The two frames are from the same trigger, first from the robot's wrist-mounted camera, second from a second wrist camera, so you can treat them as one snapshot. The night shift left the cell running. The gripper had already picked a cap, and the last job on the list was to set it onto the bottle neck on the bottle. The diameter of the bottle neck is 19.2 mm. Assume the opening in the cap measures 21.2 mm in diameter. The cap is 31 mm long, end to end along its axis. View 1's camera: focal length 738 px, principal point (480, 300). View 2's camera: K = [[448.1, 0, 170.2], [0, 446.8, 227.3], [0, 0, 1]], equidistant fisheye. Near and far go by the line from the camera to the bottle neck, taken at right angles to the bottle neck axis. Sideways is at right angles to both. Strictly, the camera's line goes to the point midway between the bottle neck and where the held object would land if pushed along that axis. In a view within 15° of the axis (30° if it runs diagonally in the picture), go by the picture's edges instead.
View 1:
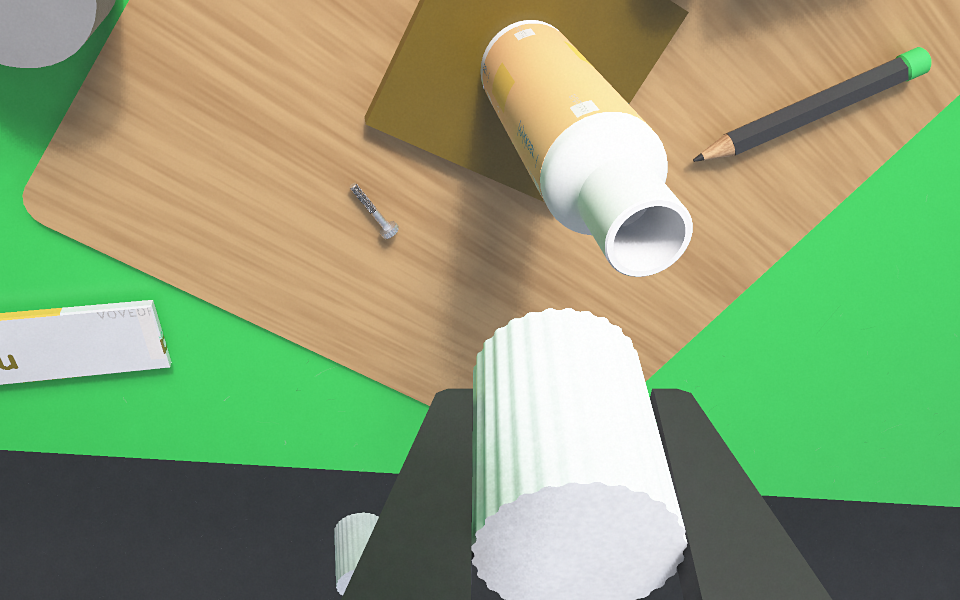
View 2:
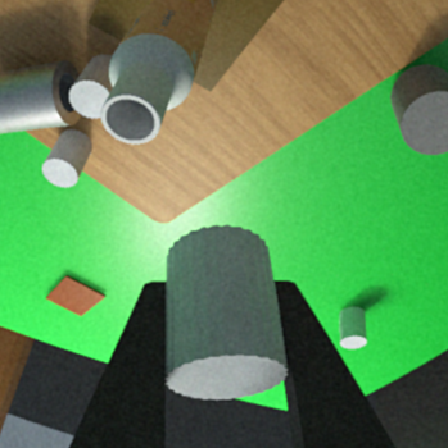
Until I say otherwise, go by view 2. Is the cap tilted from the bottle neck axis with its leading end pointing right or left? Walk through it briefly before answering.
Leading end at (218, 258)
30 mm back along its center line: (226, 375)
If it were straight, that would be at (199, 373)
The difference has a component of 26.0 px right
At about 4.79 px/mm, that's 26.0 / 4.79 = 5.4 mm
Its back end leans asin(5.4 / 30) = 10° that way, so its leading end points left
Final answer: left
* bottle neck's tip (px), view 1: (649, 239)
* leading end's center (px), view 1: (555, 374)
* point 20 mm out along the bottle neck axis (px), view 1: (688, 294)
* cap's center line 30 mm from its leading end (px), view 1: (577, 545)
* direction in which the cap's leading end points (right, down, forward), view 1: [0.00, -0.58, 0.81]
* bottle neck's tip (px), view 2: (130, 120)
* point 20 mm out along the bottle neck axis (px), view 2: (111, 161)
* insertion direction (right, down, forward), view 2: [0.18, -0.74, 0.65]
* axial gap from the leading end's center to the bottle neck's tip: 43.5 mm
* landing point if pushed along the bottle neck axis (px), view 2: (233, 147)
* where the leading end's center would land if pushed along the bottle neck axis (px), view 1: (497, 229)
